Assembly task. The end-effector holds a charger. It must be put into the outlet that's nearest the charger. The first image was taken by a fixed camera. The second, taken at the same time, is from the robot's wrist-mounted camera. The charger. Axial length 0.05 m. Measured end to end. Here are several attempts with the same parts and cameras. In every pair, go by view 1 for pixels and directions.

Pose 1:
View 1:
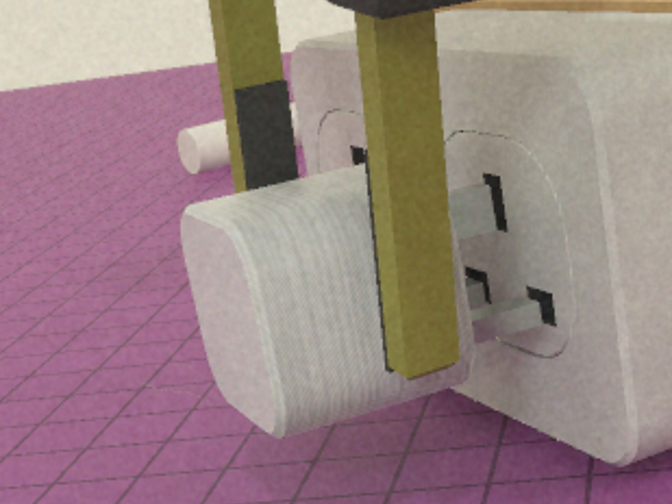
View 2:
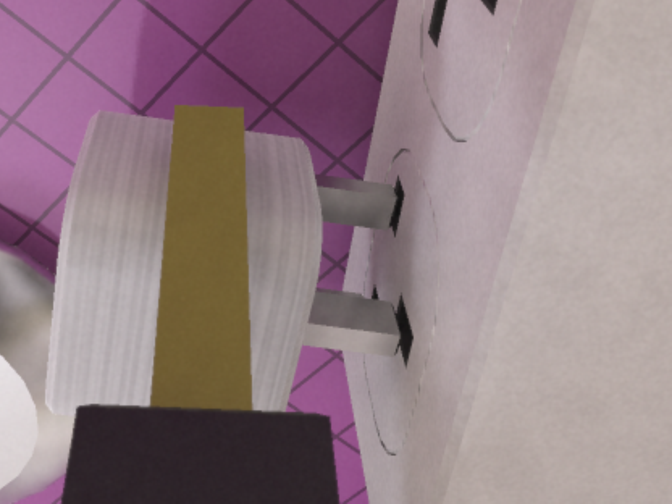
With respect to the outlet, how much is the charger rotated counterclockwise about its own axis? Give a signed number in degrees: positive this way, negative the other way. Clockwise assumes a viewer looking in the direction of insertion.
2

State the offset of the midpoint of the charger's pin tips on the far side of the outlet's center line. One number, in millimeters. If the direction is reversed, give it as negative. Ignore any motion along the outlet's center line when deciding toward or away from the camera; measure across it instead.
-0.4

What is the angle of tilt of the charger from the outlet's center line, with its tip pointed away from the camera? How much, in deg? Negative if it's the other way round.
-4

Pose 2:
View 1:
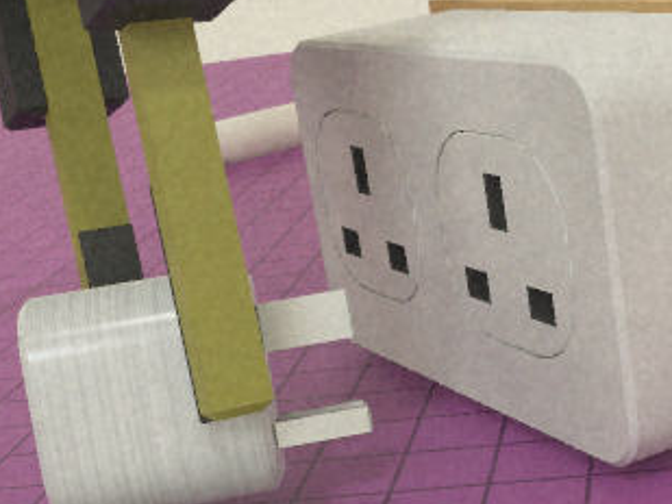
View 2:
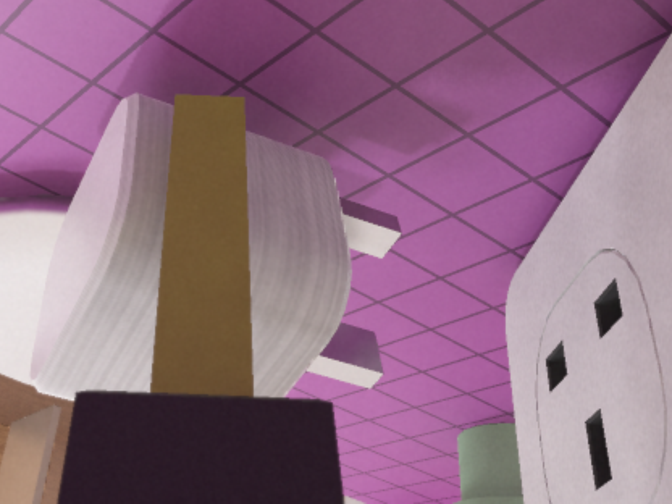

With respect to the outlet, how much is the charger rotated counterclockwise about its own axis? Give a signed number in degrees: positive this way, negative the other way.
16

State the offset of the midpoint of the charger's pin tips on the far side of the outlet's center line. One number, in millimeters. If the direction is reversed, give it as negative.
-1.8

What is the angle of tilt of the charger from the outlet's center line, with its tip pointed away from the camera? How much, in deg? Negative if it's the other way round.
-20

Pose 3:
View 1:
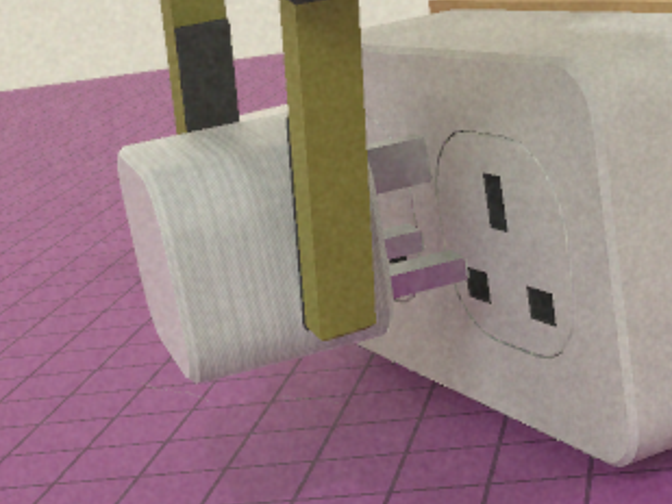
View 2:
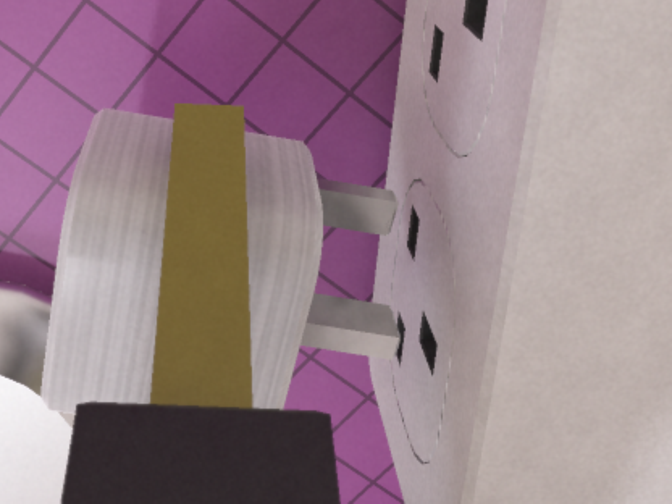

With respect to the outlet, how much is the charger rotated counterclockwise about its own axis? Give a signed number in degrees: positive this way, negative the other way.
-2

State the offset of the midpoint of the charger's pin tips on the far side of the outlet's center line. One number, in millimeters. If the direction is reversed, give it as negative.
5.5

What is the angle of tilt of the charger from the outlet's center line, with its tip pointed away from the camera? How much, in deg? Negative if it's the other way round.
-8
